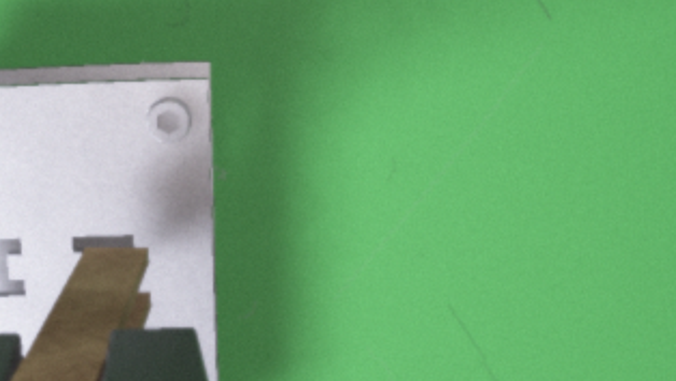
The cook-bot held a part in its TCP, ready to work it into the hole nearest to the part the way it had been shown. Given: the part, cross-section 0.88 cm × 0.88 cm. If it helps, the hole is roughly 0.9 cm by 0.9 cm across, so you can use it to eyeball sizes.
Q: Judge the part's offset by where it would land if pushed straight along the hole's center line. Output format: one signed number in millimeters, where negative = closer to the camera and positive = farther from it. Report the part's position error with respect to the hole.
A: -2
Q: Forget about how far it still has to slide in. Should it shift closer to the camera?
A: No
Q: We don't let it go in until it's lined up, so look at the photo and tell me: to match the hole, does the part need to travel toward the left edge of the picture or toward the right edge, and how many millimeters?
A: Toward the left edge, 2 mm
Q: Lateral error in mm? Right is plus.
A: 2 mm
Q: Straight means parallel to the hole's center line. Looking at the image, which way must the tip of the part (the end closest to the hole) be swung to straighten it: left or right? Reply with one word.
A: left
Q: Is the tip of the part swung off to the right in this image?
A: Yes.
